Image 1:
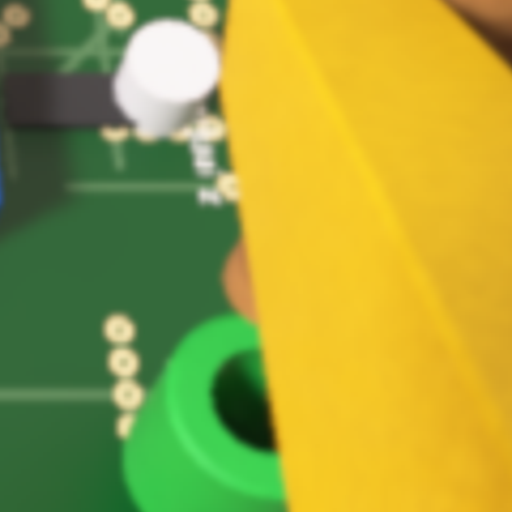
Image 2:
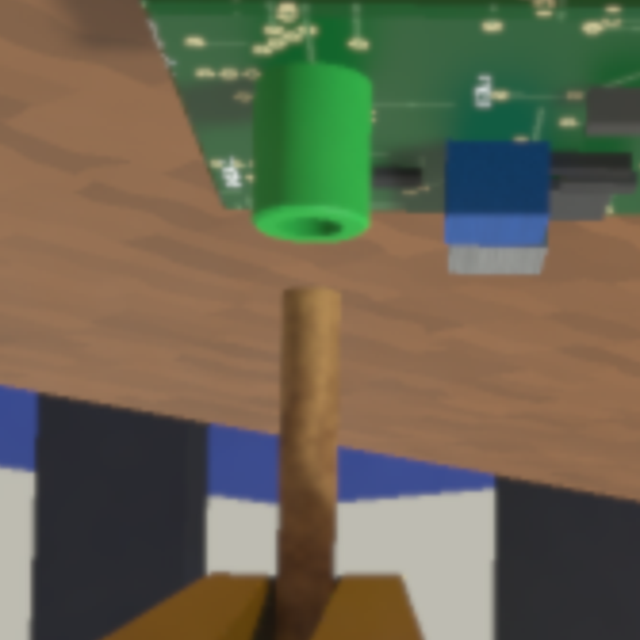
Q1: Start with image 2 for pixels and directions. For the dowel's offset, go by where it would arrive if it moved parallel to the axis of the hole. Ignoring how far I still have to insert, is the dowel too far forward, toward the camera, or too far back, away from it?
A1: It's too far back.
